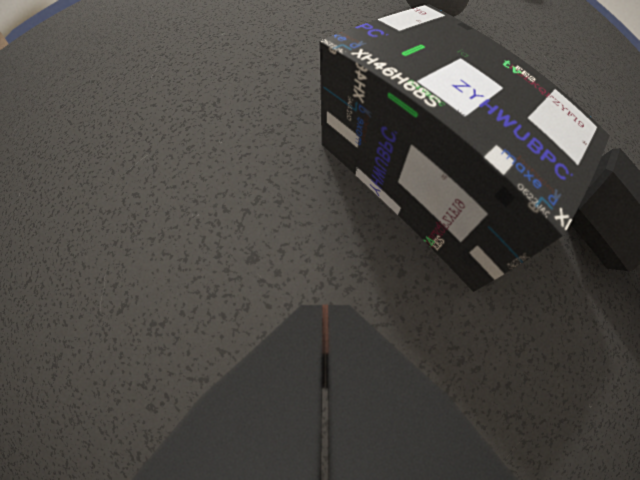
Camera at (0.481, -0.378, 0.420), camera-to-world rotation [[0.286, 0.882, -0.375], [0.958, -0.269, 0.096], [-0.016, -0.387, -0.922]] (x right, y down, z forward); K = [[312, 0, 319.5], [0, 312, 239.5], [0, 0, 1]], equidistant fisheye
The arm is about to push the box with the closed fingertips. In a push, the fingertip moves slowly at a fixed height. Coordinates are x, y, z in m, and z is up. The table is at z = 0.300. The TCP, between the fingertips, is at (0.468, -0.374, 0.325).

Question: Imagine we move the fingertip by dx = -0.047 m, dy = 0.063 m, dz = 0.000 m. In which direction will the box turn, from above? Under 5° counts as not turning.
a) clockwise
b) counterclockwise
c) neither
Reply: c
